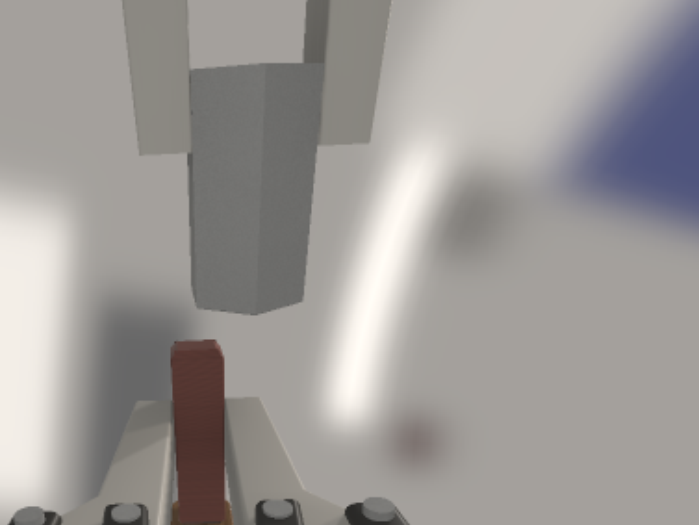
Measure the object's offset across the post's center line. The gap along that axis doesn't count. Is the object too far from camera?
No
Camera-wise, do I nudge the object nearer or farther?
farther
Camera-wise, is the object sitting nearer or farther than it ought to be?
nearer
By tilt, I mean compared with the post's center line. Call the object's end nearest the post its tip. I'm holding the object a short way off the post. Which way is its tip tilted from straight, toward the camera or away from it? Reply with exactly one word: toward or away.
away
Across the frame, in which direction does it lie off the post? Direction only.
right
